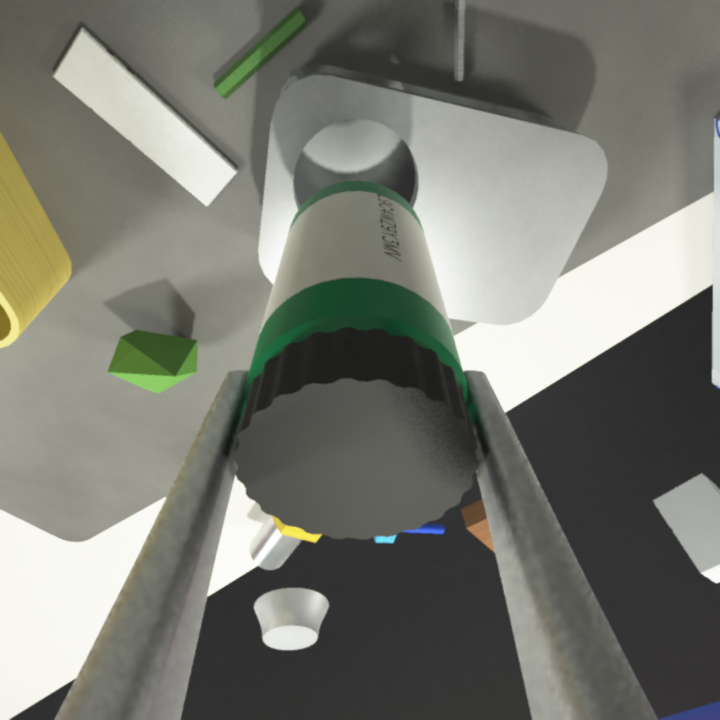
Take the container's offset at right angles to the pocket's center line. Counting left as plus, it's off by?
3.3 mm
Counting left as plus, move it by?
-3.3 mm
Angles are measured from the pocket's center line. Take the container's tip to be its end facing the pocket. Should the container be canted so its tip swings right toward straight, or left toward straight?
Left
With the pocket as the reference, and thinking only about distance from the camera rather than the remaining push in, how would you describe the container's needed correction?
Closer to the camera
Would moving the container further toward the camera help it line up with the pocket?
Yes
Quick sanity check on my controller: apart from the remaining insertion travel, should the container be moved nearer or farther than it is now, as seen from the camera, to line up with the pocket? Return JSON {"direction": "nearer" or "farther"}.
{"direction": "nearer"}
